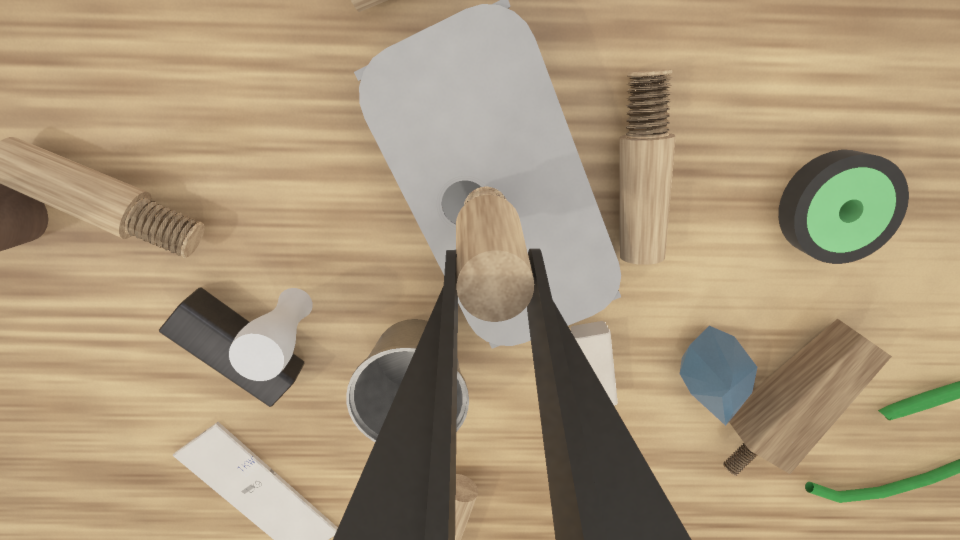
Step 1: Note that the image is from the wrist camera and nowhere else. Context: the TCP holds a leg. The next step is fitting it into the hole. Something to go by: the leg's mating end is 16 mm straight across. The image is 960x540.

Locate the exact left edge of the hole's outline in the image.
(441, 204)
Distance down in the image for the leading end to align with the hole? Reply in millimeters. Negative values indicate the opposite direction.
0
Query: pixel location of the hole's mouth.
(465, 204)
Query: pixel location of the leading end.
(485, 207)
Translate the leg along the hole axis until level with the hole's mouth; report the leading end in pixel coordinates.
(485, 204)
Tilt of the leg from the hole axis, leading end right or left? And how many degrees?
0°
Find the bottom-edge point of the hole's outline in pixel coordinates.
(465, 227)
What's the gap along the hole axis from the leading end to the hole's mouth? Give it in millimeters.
Hard to tell from nearly end-on: roughly 0 to 20 mm. A look from the side would help.
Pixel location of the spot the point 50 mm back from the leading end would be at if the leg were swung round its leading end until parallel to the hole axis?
(491, 256)
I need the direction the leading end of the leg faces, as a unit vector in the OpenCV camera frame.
[-0.02, -0.36, 0.93]
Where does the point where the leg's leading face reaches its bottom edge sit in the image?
(485, 227)
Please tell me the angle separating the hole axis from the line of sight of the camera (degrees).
14°
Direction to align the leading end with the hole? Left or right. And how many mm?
Left, 7 mm
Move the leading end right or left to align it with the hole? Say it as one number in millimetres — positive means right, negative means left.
-7
